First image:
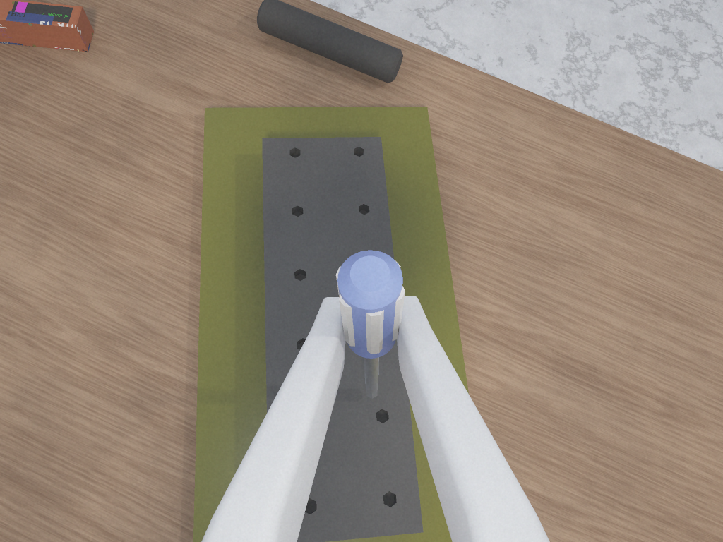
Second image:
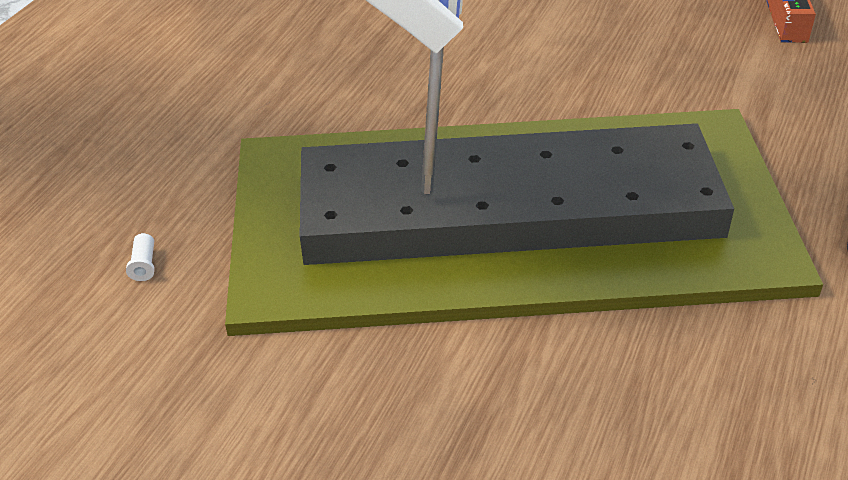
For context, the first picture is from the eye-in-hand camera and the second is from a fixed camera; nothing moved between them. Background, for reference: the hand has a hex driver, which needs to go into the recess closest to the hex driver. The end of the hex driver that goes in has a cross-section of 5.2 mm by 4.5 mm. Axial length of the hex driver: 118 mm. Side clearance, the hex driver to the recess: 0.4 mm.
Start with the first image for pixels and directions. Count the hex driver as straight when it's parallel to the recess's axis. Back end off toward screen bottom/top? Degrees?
Toward screen top, 4°
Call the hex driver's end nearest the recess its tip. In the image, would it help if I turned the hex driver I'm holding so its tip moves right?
No
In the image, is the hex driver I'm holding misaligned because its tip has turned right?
Yes
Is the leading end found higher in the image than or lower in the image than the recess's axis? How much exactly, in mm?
higher, 8.8 mm
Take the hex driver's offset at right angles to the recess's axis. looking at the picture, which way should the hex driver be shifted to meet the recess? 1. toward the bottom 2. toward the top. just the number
1
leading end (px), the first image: (371, 392)
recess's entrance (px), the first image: (382, 416)
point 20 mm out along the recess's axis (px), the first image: (389, 410)
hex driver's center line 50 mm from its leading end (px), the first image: (371, 358)
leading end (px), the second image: (426, 191)
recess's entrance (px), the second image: (406, 210)
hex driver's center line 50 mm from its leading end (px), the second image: (434, 89)
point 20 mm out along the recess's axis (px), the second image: (405, 174)
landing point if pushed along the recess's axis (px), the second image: (427, 202)
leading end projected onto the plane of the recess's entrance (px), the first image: (370, 394)
